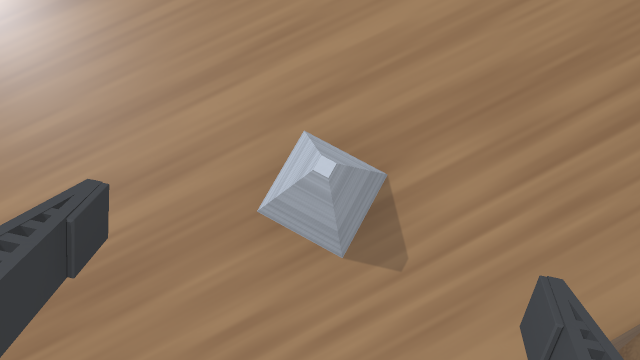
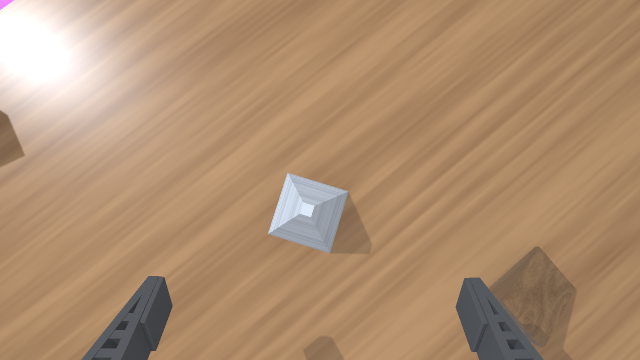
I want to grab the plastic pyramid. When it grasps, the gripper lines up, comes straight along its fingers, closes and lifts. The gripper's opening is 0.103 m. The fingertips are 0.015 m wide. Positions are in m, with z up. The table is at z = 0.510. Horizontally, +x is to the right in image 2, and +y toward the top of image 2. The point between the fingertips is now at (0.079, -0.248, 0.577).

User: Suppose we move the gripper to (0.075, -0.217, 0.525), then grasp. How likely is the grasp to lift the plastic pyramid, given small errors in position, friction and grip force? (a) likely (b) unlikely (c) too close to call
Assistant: a
